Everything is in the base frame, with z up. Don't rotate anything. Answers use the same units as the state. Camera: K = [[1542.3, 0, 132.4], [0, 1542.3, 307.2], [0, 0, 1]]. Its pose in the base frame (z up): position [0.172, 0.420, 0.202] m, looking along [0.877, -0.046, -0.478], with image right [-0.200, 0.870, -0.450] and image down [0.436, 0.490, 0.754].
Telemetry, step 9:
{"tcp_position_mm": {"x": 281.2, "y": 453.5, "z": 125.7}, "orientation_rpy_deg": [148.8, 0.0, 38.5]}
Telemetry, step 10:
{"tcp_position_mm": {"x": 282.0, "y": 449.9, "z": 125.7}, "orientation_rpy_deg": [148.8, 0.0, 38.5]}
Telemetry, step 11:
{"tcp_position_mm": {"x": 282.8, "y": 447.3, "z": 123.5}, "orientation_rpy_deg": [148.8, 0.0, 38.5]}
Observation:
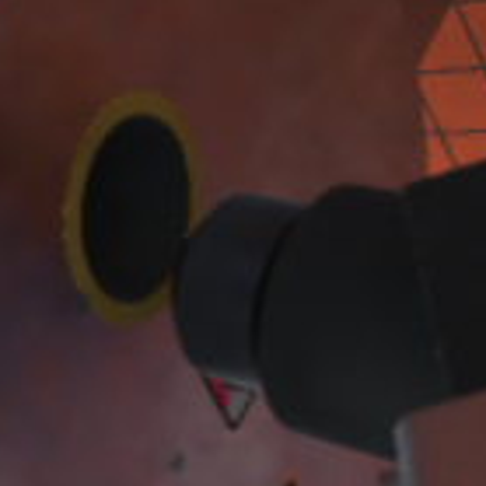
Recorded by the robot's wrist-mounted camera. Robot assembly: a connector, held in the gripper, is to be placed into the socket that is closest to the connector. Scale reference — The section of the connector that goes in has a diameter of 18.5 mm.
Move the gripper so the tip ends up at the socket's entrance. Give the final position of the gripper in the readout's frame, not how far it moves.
{"x": 280.6, "y": 437.8, "z": 121.8}
